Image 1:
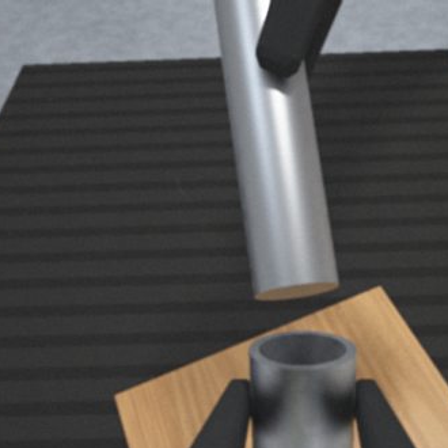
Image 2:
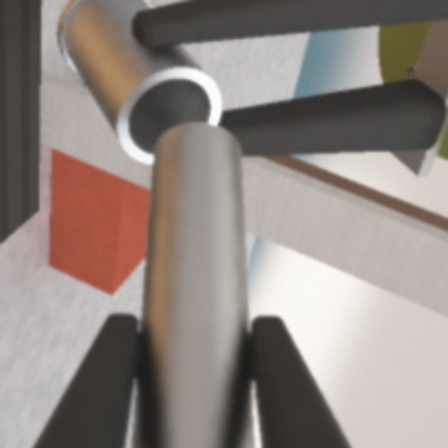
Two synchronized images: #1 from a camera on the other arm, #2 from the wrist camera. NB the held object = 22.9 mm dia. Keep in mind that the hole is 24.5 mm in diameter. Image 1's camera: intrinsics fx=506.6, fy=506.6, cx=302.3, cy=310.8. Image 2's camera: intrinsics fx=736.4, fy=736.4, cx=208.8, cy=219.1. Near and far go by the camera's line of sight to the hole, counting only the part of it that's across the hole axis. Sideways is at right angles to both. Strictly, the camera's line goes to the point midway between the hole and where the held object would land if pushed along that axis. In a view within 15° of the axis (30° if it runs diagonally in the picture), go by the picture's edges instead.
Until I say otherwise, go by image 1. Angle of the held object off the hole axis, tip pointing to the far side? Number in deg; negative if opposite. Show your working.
If it were straight, the held object would be seen about 75° from end-on
It's seen about 99° from end-on
Its back end leans 99 - 75 = 24° to the far side, so its tip points to the near side
So: -24
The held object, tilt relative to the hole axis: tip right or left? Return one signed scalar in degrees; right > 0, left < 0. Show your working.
Tip at [296, 291]
50 mm back along its center line: [270, 115]
If it were straight, that would be at [295, 89]
The difference has a component of 27.5 px left
At about 3.87 px/mm, that's 27.5 / 3.87 = 7.1 mm
Its back end leans asin(7.1 / 50) = 8° that way, so its tip points right
So: +8
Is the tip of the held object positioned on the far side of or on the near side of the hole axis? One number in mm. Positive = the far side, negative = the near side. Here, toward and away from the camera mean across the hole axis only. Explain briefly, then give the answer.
Image 1: tip at [296, 291], hole at [302, 348]
Image 2: tip at [197, 156], hole at [170, 118]
Let g be the gap along the axis, d the offset away from image 1's camera, and s the offset to the right in image 1
s ≈ -1.6 mm
In image 1 it looks 15.1 mm out along the axis: 0.93 g + 0.36 d = 15.1
In image 2 it looks -0.2 mm across the axis (right is positive): -0.81 d + 0.58 s = -0.2
Solving: g = 16.6 mm, d = -0.9 mm
So: -0.9
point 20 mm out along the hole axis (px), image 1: [302, 278]
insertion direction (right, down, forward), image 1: [0.00, 0.96, 0.29]
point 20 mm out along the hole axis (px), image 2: [200, 159]
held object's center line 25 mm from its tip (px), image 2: [196, 228]
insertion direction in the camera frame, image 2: [-0.41, -0.61, 0.68]
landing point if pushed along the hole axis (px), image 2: [173, 123]
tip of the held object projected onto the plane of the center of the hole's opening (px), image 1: [296, 349]
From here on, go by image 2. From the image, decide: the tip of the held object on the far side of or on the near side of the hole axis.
far side
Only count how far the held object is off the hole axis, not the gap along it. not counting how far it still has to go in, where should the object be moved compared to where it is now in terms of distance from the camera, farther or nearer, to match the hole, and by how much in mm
nearer, 1.9 mm
